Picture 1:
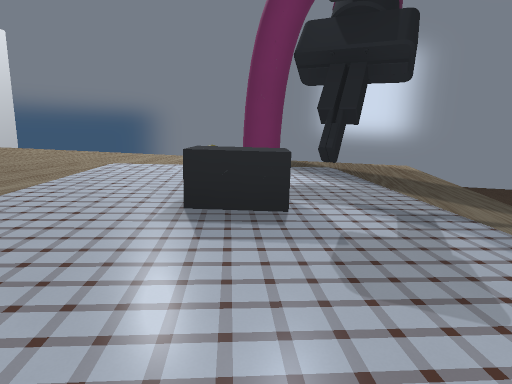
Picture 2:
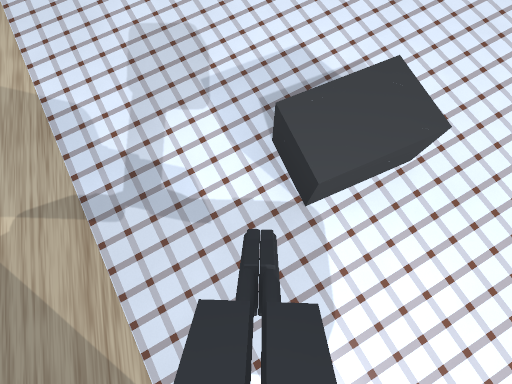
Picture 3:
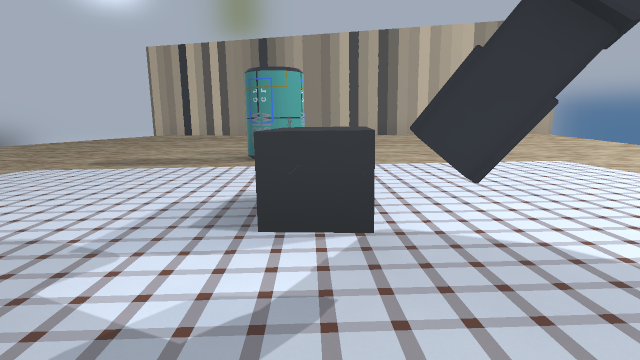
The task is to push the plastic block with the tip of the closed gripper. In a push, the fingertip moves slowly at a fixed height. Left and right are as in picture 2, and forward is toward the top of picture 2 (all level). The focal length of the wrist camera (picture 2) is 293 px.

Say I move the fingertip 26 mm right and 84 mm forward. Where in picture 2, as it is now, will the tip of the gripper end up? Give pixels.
[306, 100]

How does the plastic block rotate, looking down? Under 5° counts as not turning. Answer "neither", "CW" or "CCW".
CW

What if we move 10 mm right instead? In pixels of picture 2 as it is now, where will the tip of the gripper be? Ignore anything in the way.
[281, 251]

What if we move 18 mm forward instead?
[259, 214]
